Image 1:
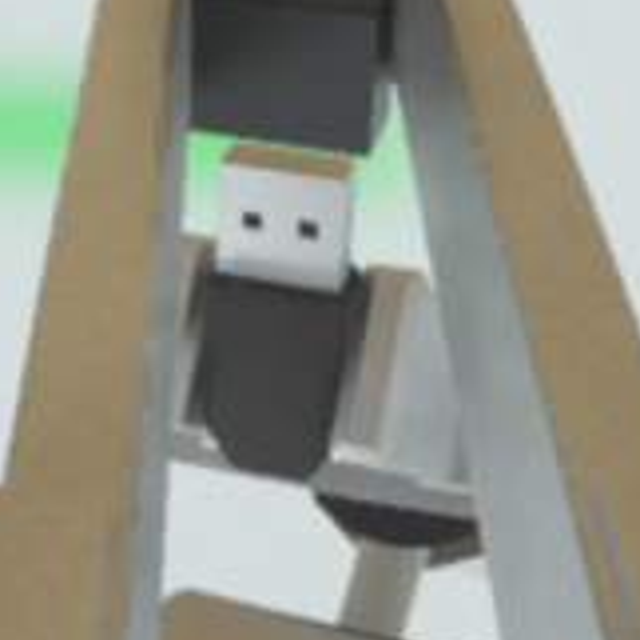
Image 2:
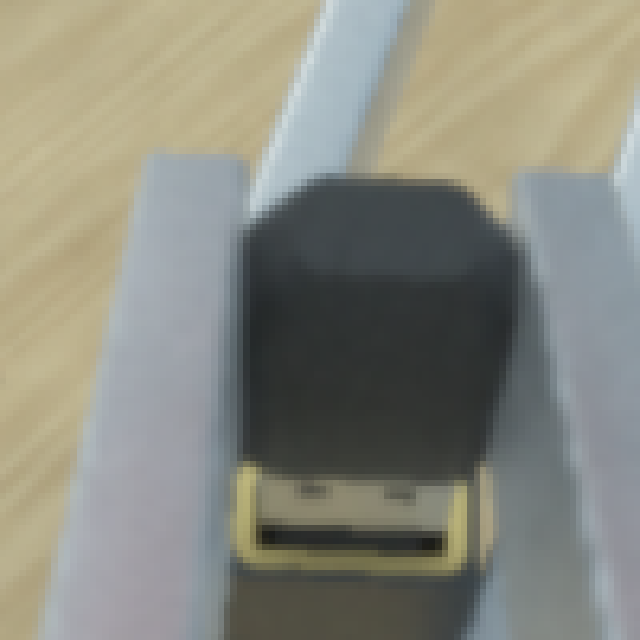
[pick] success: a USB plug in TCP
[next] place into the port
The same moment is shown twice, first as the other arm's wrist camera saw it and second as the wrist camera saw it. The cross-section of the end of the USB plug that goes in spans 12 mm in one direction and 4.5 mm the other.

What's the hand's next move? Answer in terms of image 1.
It's lined up and straight, so slide it straight in.
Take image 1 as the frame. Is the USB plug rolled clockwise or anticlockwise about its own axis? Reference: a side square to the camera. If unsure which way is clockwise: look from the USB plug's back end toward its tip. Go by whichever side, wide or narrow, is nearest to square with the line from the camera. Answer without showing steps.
Anticlockwise
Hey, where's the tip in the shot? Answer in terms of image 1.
[288, 159]
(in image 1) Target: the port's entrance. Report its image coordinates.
[289, 123]
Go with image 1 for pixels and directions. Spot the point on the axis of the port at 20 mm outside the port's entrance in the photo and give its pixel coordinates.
[281, 311]
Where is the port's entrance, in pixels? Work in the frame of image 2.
[351, 516]
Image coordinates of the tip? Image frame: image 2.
[353, 495]
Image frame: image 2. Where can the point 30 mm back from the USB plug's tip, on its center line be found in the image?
[381, 269]
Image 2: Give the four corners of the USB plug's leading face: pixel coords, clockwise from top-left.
[260, 458], [448, 466], [447, 532], [257, 523]
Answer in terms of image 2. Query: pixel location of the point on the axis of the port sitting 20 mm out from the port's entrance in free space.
[367, 383]
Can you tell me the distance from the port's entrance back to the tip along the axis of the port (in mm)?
4 mm
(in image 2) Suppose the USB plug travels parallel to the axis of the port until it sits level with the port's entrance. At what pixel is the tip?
[351, 516]
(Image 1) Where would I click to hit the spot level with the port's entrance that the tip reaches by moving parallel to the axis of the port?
[289, 123]
